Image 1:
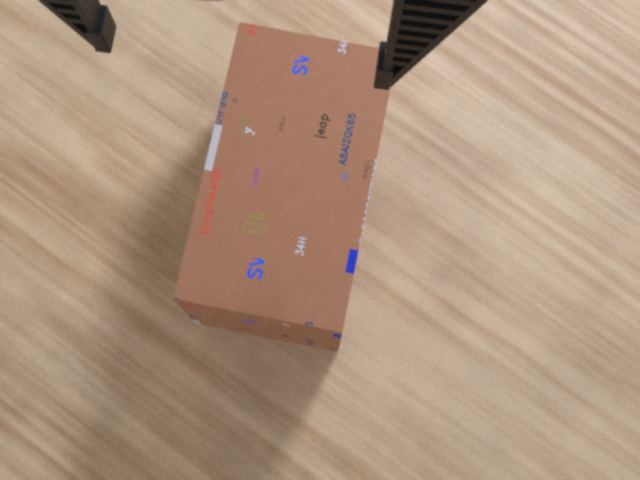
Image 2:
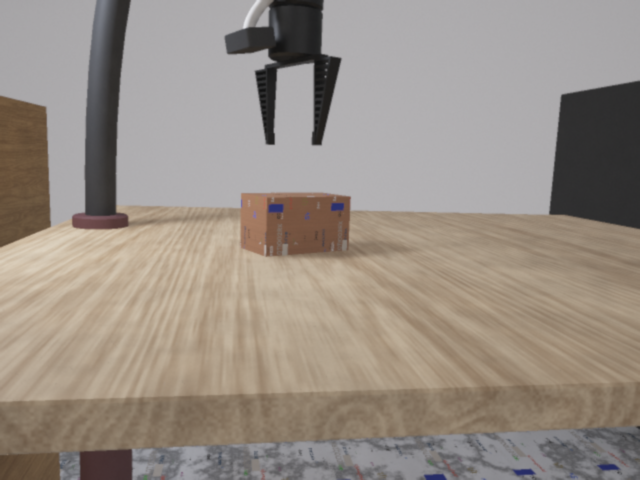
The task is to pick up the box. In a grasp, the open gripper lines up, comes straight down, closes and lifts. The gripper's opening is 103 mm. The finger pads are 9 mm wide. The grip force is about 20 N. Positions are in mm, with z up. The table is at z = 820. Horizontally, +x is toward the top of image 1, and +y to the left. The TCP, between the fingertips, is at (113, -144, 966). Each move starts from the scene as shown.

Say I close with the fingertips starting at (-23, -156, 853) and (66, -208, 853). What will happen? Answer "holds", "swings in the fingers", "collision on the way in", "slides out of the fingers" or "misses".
slides out of the fingers

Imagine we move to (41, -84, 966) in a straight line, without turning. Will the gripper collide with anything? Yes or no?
No

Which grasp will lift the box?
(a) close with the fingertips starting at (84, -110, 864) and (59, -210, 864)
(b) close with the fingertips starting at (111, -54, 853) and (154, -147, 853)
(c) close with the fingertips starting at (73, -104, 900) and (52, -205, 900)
(a)

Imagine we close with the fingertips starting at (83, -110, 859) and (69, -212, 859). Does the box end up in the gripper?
Yes

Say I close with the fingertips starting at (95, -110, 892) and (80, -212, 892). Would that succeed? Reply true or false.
true

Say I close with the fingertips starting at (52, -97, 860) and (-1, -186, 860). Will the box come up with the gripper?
No

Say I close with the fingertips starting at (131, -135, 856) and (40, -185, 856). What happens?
A finger hits the box on the way in.

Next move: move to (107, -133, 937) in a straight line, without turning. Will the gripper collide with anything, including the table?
No

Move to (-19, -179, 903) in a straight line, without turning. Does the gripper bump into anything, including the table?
No

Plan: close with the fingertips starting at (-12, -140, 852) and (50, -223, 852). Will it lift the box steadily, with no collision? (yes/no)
no

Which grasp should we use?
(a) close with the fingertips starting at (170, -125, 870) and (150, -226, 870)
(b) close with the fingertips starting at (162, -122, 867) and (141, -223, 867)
(b)
